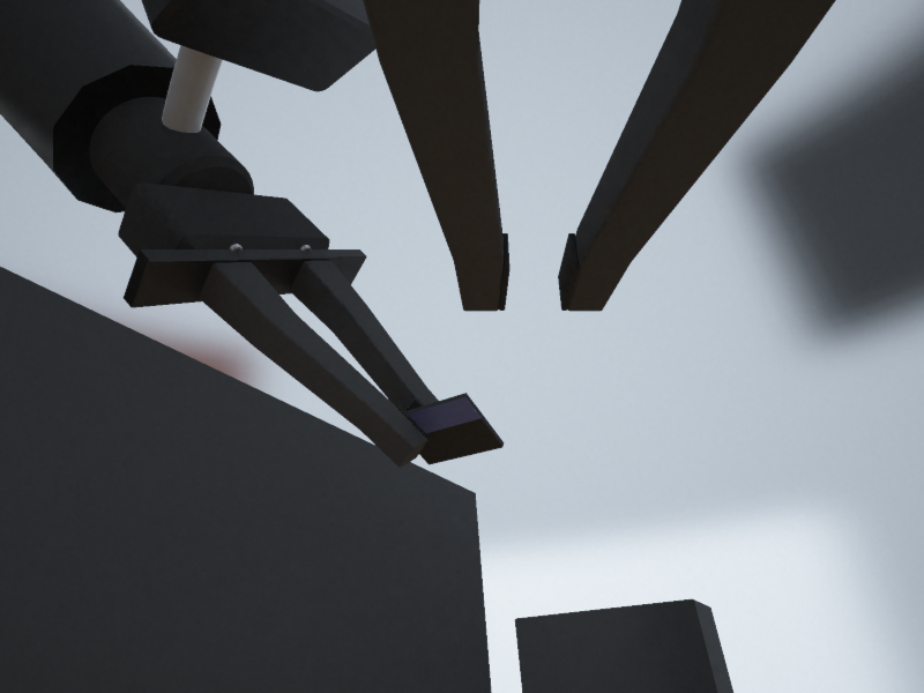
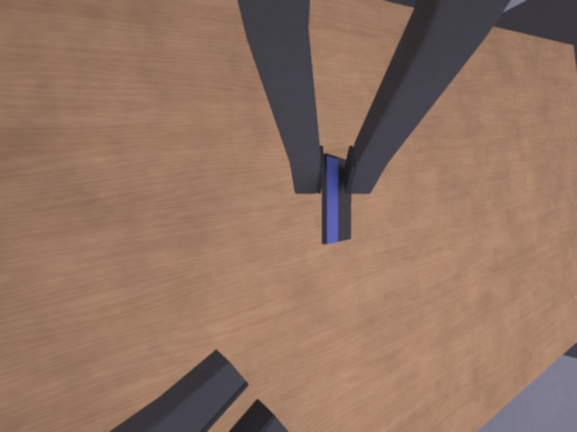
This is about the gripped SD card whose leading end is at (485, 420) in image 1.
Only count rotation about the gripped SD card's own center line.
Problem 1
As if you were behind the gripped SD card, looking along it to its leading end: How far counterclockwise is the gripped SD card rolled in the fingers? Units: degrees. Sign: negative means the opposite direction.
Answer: -31

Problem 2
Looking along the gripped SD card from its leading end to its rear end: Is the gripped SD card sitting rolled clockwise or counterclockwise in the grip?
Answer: Counterclockwise
